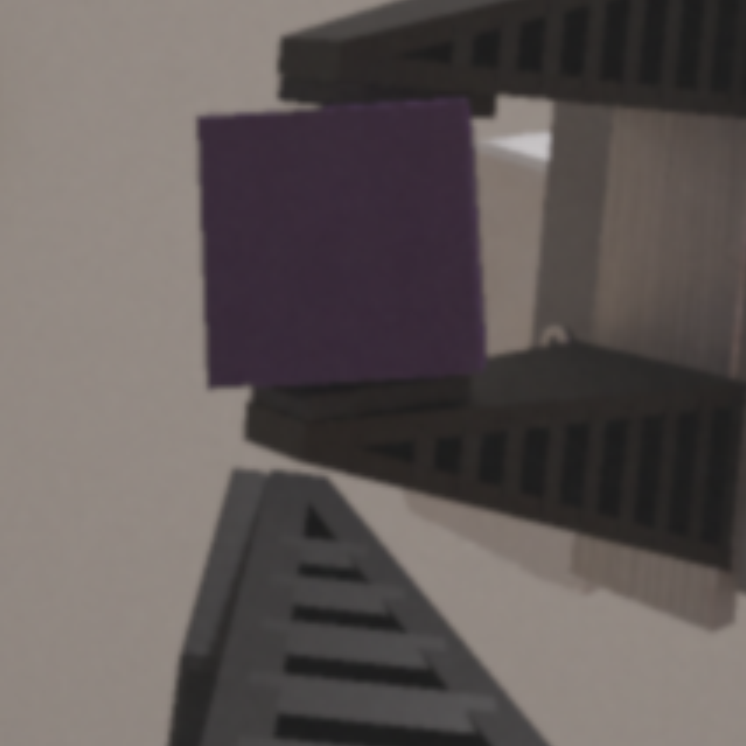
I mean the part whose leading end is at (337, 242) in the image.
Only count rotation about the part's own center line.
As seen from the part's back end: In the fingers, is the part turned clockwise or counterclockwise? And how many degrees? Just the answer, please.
clockwise, 9.0 degrees
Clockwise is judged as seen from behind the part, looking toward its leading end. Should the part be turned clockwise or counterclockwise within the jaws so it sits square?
counterclockwise
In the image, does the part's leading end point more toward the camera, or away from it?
toward
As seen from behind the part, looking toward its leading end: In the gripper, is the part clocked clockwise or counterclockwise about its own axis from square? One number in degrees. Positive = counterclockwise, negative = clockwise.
-9.0
